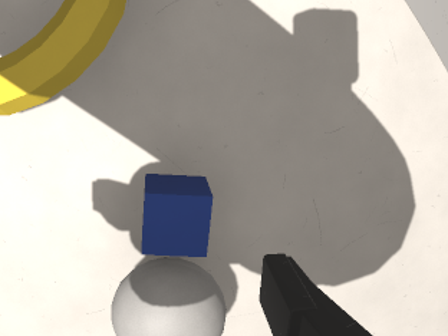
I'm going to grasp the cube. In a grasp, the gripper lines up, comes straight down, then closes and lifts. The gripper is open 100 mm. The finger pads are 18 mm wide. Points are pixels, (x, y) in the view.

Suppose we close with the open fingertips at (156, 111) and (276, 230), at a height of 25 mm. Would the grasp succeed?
No.
